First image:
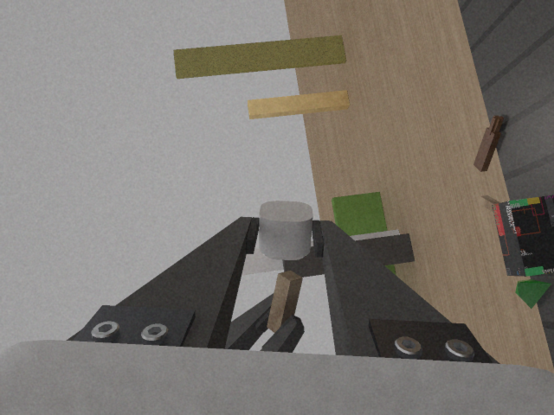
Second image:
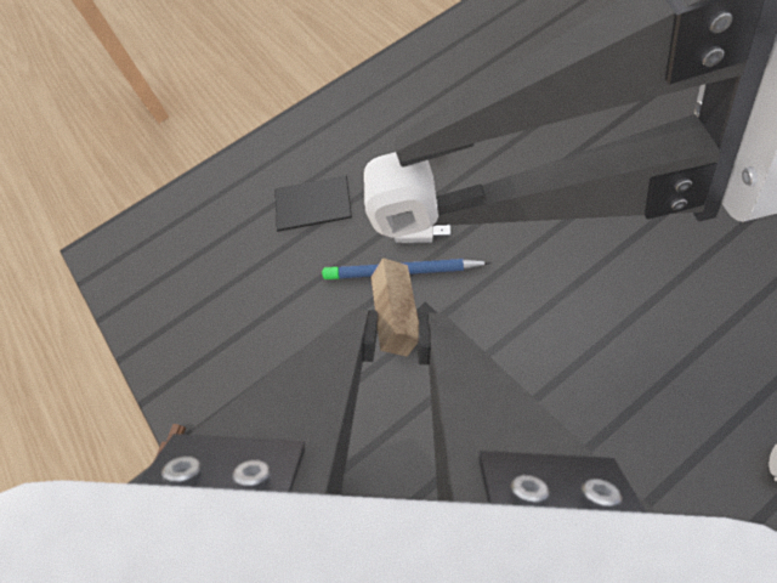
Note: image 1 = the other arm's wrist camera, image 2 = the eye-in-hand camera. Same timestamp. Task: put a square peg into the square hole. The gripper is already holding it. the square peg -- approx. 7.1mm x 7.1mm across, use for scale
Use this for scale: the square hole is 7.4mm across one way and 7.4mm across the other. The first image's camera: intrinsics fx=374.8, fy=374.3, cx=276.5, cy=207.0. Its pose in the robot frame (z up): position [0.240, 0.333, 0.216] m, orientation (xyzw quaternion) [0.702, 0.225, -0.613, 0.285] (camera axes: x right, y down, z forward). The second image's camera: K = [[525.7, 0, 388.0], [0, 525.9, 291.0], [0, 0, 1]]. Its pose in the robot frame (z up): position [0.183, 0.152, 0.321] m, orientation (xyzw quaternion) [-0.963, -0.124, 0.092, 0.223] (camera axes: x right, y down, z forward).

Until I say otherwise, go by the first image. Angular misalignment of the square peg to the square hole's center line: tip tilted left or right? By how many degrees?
9 degrees right
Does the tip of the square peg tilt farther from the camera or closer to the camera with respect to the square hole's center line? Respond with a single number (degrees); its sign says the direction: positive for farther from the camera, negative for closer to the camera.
7
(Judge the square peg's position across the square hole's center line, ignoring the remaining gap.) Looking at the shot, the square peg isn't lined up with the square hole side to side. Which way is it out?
Right
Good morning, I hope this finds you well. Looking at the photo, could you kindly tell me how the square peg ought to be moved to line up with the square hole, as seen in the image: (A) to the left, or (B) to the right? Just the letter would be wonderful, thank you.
A
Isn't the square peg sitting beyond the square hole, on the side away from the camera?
Yes
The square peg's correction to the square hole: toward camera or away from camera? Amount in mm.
Toward camera, 5.0 mm.
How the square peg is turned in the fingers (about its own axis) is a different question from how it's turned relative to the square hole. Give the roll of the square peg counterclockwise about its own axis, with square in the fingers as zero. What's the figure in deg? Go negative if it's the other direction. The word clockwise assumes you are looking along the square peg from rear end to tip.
-25
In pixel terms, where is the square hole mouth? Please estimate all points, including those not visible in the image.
(287, 250)
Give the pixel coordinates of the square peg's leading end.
(290, 275)
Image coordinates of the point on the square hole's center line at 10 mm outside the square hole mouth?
(286, 273)
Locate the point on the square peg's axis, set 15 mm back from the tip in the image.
(283, 308)
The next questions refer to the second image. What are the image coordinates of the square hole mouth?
(402, 222)
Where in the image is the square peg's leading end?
(389, 270)
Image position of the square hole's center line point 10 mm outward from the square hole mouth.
(404, 250)
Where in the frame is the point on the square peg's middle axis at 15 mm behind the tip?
(395, 312)
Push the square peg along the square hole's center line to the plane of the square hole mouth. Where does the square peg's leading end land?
(386, 230)
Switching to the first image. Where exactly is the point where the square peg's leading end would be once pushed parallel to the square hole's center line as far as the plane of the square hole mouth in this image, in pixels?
(292, 244)
